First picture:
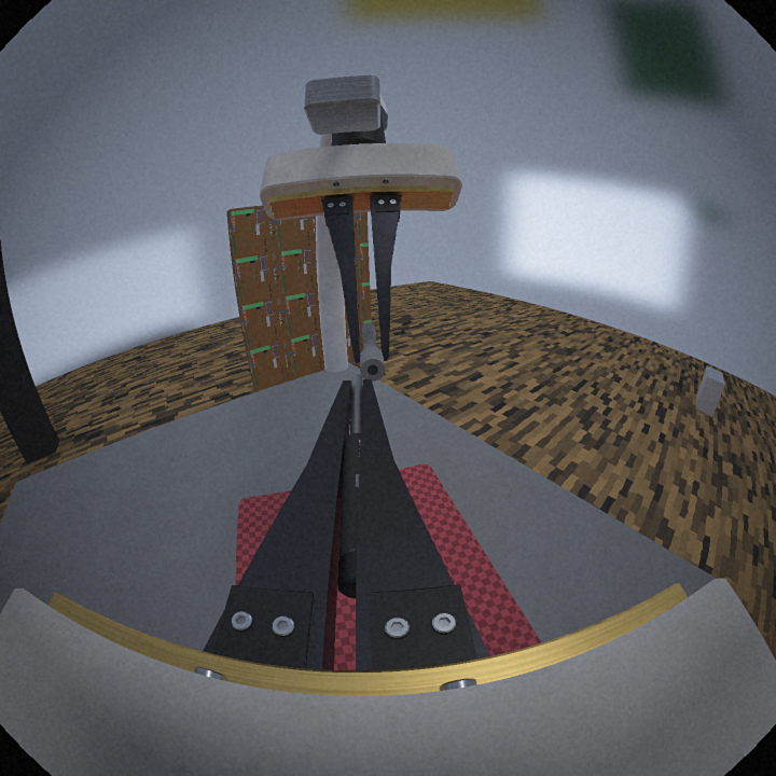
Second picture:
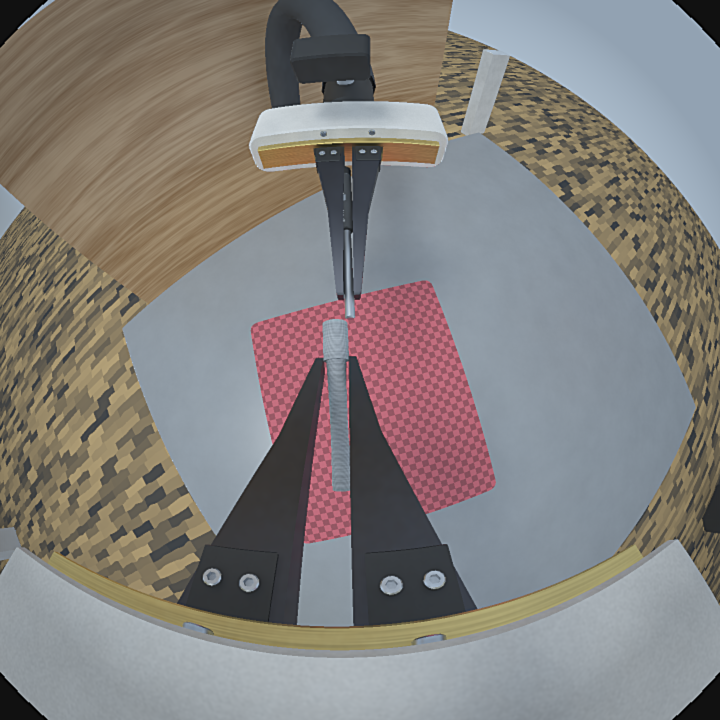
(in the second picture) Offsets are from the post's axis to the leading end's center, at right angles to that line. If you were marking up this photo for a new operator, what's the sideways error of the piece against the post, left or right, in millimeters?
Left, 7.9 mm
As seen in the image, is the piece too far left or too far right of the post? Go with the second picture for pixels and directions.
Too far left
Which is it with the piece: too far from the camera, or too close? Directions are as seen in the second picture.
Too close to the camera, 2.3 mm.
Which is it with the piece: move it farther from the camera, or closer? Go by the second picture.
Move it farther from the camera, 2.3 mm.
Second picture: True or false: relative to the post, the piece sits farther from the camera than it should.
False
